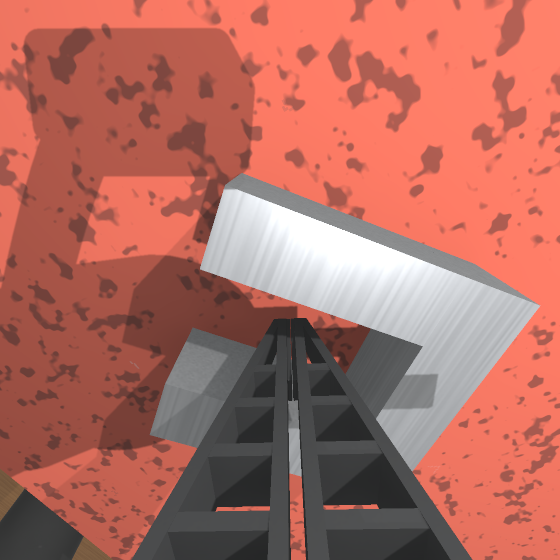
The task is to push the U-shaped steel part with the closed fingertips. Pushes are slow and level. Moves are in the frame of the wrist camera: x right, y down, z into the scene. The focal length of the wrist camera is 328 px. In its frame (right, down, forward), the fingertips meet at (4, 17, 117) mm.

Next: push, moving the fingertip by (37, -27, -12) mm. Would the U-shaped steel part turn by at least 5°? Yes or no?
Yes

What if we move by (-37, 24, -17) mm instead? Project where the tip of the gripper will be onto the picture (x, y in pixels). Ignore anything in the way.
(171, 413)
